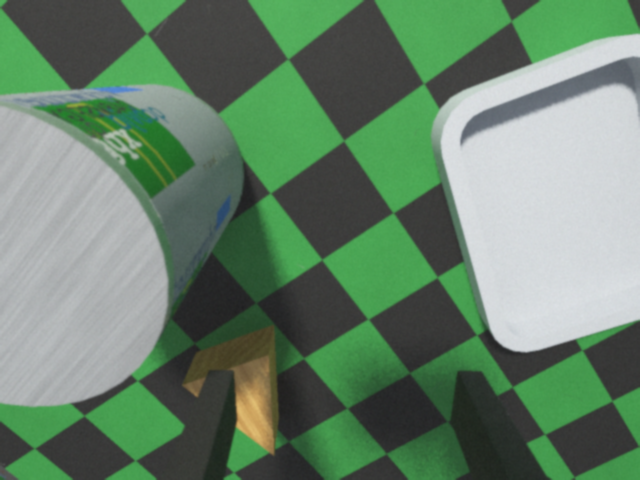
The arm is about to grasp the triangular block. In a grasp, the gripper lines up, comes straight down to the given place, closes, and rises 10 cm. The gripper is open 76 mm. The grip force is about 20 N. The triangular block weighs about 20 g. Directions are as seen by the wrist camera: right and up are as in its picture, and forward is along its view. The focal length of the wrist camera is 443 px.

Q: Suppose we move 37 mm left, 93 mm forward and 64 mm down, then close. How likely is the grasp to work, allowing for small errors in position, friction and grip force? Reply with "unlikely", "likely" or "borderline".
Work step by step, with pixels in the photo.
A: Open fingertips: (201, 452) and (337, 452)
Their height above the table: 10 mm
Way in: clear.
Between the pads: nothing. They close 3 mm to the side of it.
Answer: unlikely

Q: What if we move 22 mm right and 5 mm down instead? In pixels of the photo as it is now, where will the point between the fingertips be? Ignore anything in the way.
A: (408, 409)

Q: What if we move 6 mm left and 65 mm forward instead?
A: (325, 350)
